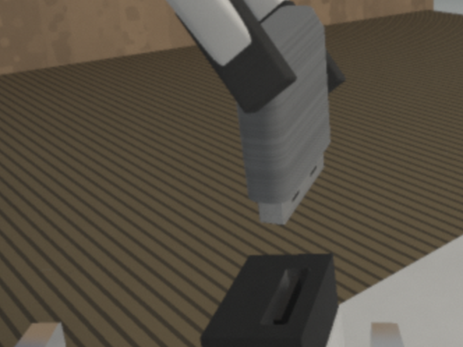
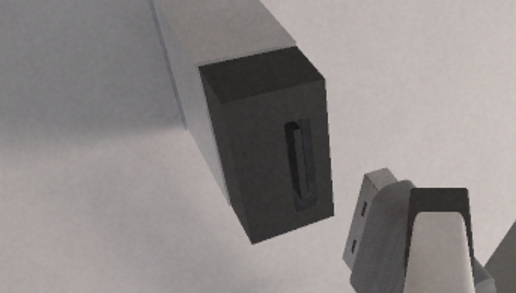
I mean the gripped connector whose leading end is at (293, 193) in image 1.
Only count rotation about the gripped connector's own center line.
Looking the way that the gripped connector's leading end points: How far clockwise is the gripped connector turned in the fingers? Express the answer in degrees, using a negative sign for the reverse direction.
4

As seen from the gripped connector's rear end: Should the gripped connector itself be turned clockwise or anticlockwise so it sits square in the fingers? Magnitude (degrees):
Anticlockwise, 4°

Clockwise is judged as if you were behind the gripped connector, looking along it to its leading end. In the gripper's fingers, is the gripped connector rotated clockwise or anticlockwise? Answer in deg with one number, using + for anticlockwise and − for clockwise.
-4
